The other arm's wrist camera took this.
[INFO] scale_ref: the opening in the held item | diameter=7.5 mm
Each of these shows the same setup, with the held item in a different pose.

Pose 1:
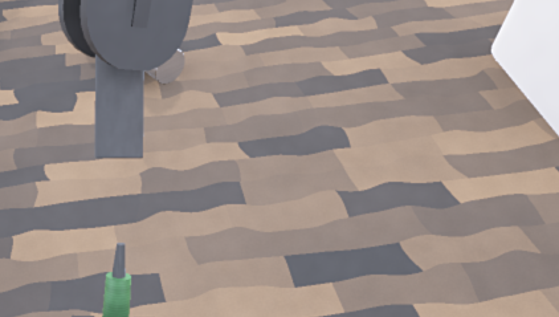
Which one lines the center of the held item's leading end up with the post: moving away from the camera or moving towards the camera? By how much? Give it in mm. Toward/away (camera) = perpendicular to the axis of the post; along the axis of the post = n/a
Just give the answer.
Towards, 3.8 mm
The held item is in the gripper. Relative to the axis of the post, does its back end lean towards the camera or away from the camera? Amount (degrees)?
Away, 8 degrees
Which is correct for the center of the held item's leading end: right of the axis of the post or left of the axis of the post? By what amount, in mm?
Left, 1.7 mm
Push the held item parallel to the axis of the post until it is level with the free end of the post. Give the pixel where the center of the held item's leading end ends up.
x=113, y=238
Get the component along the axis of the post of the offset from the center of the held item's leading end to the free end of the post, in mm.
17.8 mm

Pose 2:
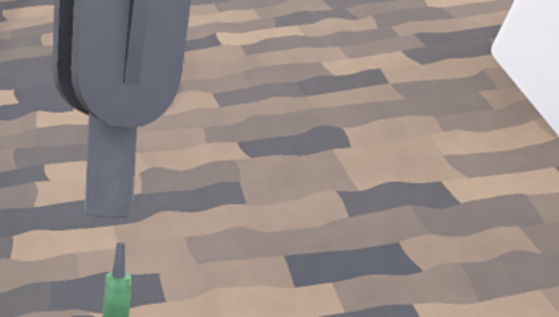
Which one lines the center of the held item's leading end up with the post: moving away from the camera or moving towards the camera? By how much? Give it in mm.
Towards, 1.9 mm
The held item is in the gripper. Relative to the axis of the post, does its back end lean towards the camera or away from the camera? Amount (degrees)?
Away, 3 degrees
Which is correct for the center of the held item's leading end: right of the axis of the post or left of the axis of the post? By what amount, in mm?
Left, 3.1 mm
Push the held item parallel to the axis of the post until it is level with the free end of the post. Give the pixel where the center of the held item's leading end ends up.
x=107, y=240
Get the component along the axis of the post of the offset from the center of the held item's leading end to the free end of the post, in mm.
6.0 mm

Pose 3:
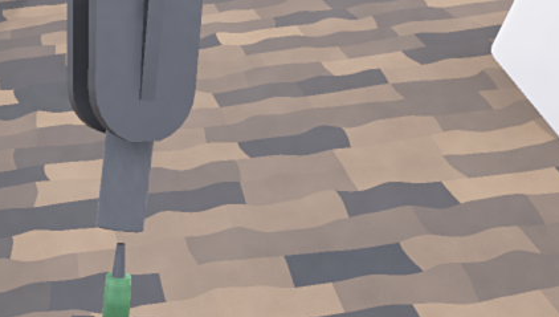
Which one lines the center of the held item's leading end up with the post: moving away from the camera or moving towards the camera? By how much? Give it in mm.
Towards, 1.3 mm
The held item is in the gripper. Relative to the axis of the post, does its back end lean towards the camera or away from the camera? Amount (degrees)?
Away, 10 degrees
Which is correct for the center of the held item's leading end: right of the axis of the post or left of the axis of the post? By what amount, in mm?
Left, 0.5 mm
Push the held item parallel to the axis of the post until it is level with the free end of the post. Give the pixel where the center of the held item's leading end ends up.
x=118, y=241
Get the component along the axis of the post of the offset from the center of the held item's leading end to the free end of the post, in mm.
2.9 mm

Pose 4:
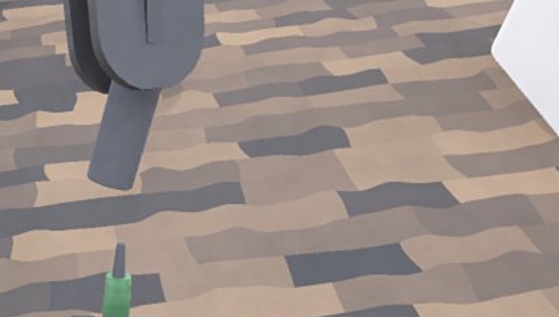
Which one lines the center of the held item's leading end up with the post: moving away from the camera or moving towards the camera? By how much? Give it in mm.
Towards, 4.0 mm
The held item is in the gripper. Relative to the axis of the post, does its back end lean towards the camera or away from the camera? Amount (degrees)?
Towards, 2 degrees
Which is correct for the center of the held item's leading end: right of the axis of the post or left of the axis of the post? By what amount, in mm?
Left, 3.4 mm
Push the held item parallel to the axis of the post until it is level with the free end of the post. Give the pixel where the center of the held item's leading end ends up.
x=105, y=237
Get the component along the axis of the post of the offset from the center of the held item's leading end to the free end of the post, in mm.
12.5 mm

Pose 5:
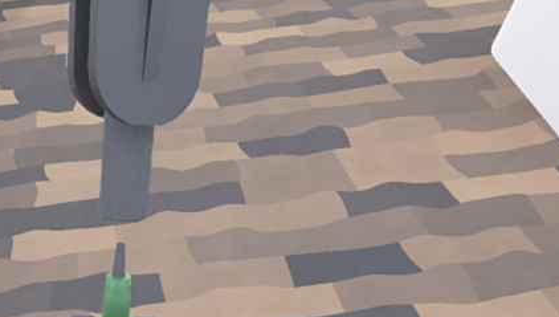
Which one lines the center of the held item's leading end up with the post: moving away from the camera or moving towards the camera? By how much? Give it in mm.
0.0 mm
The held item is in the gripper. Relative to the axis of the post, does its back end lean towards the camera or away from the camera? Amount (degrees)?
0 degrees
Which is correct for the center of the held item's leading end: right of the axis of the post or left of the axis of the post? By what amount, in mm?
0.0 mm
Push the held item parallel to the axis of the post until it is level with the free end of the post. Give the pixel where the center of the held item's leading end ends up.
x=120, y=243
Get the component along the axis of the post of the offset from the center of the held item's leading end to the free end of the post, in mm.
6.2 mm

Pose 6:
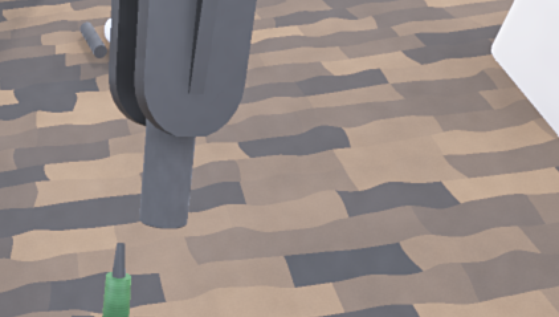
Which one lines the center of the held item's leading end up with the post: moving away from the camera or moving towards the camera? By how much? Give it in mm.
Towards, 2.6 mm
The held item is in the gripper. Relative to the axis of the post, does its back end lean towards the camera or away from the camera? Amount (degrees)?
Towards, 2 degrees
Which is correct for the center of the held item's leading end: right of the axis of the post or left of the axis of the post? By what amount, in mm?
Right, 8.7 mm
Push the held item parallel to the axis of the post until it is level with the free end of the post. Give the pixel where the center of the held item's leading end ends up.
x=161, y=243
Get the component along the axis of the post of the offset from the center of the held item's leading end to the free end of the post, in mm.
4.9 mm
